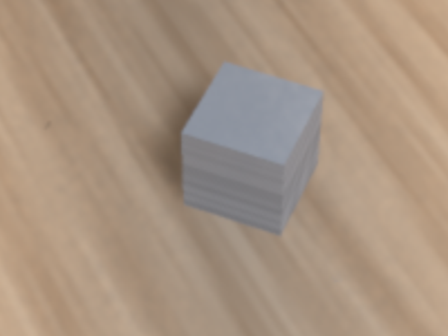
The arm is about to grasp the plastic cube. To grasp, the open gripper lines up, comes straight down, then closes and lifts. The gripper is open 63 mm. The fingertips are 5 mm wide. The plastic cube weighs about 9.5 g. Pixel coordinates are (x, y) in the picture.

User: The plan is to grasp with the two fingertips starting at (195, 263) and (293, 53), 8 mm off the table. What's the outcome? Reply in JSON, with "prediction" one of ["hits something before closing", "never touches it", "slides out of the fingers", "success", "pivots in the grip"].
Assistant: {"prediction": "success"}
